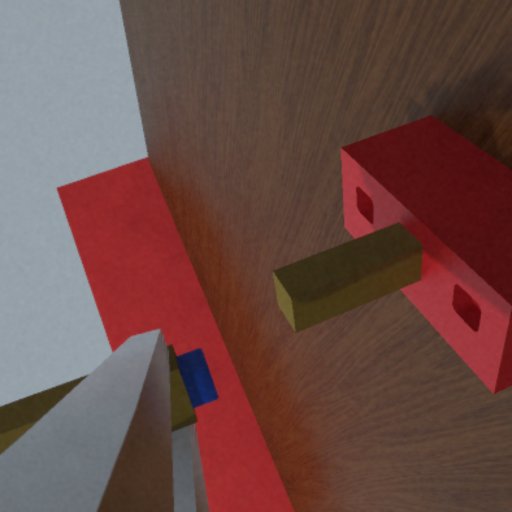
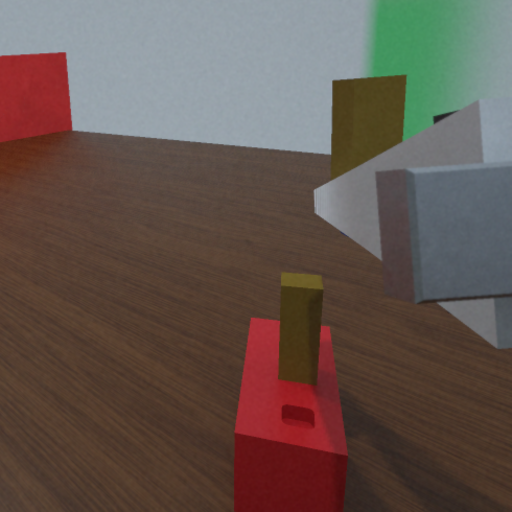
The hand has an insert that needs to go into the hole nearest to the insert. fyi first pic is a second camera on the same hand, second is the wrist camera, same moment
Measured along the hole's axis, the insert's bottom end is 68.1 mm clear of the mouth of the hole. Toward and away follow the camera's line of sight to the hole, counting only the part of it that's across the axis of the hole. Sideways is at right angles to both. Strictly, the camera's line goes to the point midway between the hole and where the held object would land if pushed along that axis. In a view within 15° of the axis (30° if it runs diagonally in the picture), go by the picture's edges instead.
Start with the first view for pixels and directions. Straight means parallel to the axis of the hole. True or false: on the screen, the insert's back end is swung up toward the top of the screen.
True
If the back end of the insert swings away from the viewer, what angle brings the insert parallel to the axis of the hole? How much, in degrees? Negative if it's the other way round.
-3
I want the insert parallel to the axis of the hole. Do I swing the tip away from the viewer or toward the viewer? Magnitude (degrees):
3° away
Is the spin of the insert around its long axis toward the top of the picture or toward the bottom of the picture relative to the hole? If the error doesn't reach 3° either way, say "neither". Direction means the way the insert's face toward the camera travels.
up
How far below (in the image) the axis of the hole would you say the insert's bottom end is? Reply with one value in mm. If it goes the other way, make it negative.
-9.5
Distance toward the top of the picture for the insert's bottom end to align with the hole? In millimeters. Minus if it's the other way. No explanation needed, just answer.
-9.5
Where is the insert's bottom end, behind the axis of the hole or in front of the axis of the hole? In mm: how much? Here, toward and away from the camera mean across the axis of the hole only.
11.8 mm in front
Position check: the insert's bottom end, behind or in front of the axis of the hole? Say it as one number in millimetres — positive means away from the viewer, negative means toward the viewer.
-11.8
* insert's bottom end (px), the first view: [210, 372]
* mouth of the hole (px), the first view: [466, 308]
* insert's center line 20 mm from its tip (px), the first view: [124, 404]
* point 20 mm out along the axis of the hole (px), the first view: [398, 337]
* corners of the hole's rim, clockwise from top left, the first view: [454, 280], [482, 307], [477, 335], [451, 308]
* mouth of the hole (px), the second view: [297, 416]
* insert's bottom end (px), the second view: [361, 235]
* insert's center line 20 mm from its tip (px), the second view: [364, 169]
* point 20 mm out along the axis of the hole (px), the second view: [300, 366]
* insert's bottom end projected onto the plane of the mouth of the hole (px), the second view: [346, 423]
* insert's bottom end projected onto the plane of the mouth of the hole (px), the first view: [469, 264]
